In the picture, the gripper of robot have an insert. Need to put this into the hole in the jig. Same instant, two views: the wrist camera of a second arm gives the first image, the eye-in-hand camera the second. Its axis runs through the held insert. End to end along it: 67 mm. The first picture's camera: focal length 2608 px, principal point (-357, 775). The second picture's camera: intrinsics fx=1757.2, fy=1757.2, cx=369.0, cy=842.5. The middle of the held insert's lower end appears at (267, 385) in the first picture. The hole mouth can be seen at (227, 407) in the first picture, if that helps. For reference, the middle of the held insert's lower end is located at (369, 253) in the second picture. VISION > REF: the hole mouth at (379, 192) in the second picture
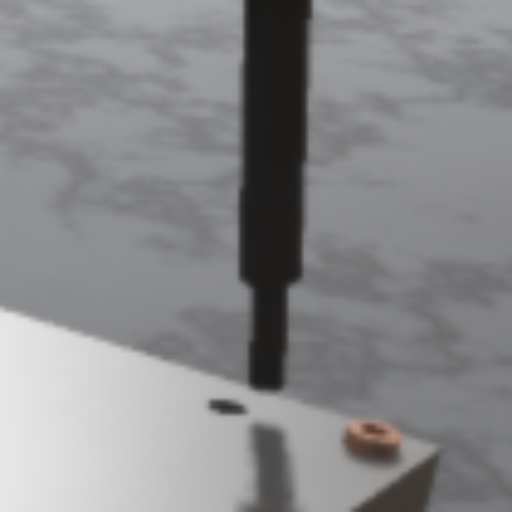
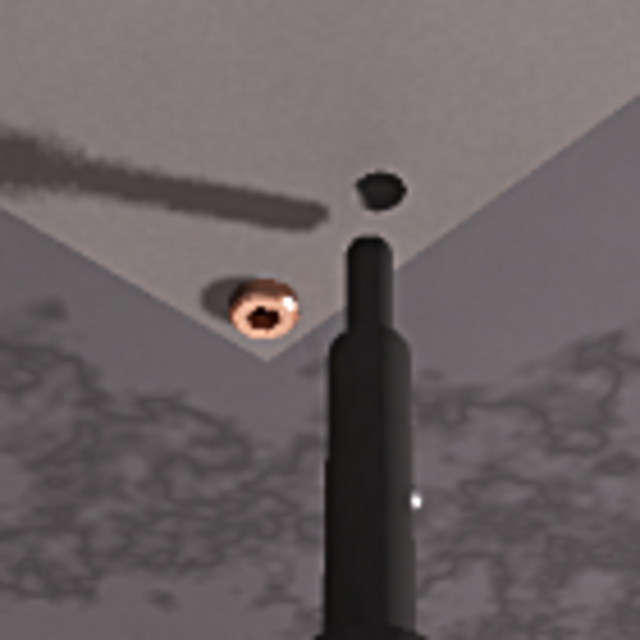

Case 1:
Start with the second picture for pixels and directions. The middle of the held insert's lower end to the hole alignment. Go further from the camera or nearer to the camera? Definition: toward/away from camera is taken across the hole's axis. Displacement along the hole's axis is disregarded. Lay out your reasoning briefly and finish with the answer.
The second picture: tip at (369, 253), hole at (379, 192)
The first picture: tip at (267, 385), hole at (227, 407)
Let g be the gap along the axis, d the offset away from the second picture's camera, and s the offset to the right in the second picture
s ≈ -1.1 mm
In the second picture it looks 4.5 mm out along the axis: 0.73 g + 0.69 d = 4.5
In the first picture it looks 3.6 mm across the axis (right is positive): 0.9 d - 0.44 s = 3.6
Solving: g = 2.9 mm, d = 3.5 mm
So: Nearer
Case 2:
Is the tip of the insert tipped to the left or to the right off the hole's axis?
Right
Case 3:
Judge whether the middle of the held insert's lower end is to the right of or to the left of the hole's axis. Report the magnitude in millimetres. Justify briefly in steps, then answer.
Tip at (369, 253), hole at (379, 192)
Gap along the axis ≈ 2.9 mm
Pushed straight in, it lands at (367, 224)
Its miss has a component of 14.1 px to the left
Scale that way ≈ 12.61 px/mm
Offset = 14.1 / 12.61 = 1.1 mm
So: Left, 1.1 mm
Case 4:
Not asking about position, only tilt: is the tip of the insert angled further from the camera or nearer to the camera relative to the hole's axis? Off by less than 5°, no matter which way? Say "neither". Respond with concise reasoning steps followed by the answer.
Tip at (369, 253)
30 mm back along its center line: (369, 526)
If it were straight, that would be at (393, 576)
The difference has a component of 44.9 px nearer to the camera
At about 7.65 px/mm, that's 44.9 / 7.65 = 5.9 mm
Its back end leans asin(5.9 / 30) = 11° that way, so its tip points further from the camera
So: Further
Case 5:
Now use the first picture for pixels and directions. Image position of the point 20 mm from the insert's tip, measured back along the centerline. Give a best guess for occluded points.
(271, 205)
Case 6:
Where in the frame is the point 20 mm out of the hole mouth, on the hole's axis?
(263, 223)
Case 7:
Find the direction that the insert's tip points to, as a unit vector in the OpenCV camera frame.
[0.11, 0.81, 0.57]
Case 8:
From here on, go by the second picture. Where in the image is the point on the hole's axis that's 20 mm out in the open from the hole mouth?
(395, 400)
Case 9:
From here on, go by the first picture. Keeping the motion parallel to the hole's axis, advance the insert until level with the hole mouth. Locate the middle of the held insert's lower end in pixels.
(261, 411)
